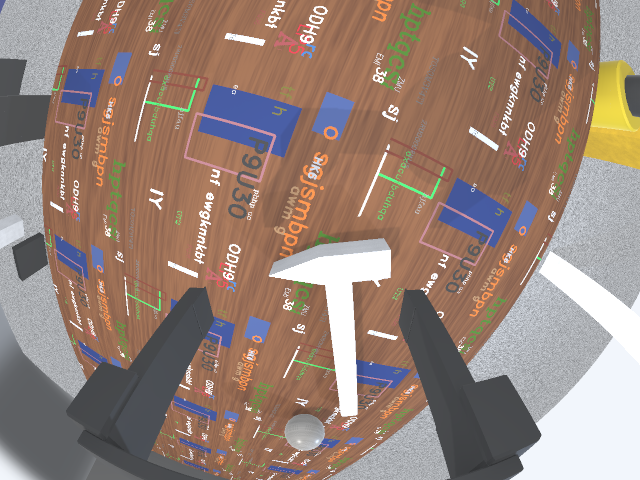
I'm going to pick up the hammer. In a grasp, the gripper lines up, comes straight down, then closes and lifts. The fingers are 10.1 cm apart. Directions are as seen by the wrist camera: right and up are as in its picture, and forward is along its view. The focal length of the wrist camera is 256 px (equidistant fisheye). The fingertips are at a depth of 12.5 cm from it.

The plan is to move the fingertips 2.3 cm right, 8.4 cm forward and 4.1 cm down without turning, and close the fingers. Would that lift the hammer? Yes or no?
Yes

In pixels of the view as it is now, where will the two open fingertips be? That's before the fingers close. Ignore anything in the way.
(278, 327) and (394, 326)

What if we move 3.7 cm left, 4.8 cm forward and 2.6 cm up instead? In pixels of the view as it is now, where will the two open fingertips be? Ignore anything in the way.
(190, 251) and (327, 252)

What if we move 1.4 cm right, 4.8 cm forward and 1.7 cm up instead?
(256, 264) and (400, 264)
